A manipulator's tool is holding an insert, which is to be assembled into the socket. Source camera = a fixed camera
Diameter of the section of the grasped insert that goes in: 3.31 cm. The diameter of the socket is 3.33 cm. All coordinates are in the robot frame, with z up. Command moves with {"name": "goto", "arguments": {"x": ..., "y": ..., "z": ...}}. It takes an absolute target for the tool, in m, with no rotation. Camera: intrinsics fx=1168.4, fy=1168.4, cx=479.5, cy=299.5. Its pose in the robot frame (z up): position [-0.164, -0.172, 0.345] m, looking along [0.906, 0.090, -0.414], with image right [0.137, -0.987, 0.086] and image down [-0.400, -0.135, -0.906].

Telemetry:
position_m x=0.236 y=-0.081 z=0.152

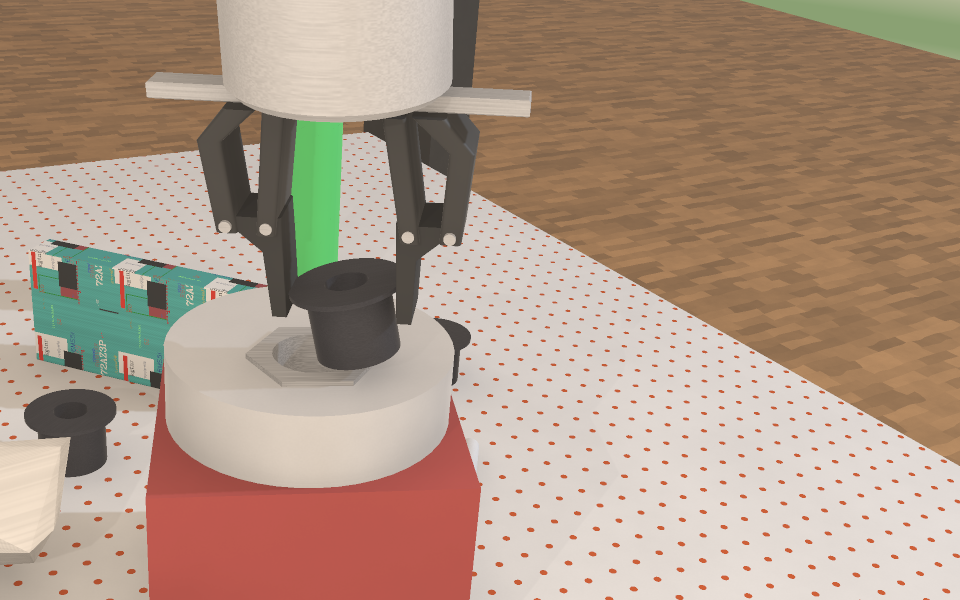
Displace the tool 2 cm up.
{"name": "goto", "arguments": {"x": 0.236, "y": -0.081, "z": 0.172}}
